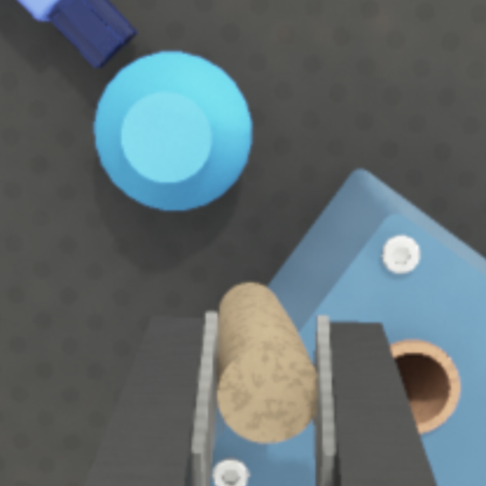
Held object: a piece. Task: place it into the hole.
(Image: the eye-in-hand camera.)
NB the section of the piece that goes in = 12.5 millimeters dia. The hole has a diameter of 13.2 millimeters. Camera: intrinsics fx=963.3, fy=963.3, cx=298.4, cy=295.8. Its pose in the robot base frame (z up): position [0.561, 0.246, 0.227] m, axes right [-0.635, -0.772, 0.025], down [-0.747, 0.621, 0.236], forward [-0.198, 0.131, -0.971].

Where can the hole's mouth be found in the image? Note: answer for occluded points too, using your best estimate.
(412, 389)
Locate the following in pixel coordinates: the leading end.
(249, 312)
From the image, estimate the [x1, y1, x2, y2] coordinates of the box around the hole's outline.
[373, 352, 450, 425]
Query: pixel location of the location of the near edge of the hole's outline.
(405, 353)
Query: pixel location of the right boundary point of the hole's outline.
(450, 381)
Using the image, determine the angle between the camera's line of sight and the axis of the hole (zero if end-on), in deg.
21°
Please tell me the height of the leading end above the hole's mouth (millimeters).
1 mm
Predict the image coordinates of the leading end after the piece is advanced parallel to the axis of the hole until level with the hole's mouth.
(249, 311)
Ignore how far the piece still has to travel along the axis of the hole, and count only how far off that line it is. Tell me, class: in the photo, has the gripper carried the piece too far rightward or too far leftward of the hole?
It has carried it too far leftward.
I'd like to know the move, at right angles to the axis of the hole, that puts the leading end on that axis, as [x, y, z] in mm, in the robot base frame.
[-28.2, -12.5, 0.0]
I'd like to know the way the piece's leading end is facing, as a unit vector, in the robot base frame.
[0.07, 0.06, -1.00]
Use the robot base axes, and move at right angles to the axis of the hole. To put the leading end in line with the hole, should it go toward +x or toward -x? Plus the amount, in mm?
-x, 28 mm
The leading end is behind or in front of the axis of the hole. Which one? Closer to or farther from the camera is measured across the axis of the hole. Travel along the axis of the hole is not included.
In front
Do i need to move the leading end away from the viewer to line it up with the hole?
Yes
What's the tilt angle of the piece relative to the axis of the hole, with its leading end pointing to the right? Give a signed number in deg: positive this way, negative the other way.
-5
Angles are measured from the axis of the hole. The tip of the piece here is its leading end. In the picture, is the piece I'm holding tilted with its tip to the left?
Yes
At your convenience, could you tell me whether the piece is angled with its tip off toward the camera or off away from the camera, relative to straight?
Toward
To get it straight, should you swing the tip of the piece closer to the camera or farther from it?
farther
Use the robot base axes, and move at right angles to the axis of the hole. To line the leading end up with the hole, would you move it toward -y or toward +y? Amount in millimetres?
-y, 12 mm
